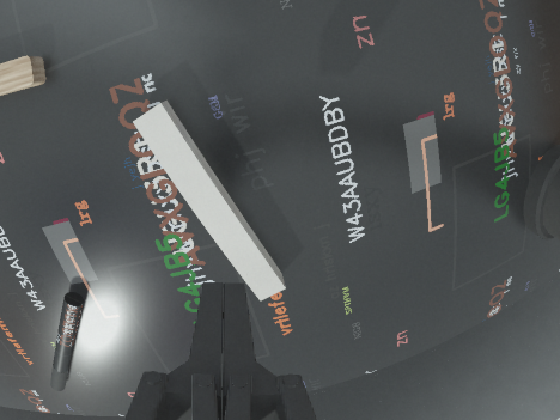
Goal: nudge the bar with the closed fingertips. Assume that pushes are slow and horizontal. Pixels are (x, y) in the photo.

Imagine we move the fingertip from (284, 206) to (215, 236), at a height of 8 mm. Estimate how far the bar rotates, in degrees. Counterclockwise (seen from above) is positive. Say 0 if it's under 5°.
-25
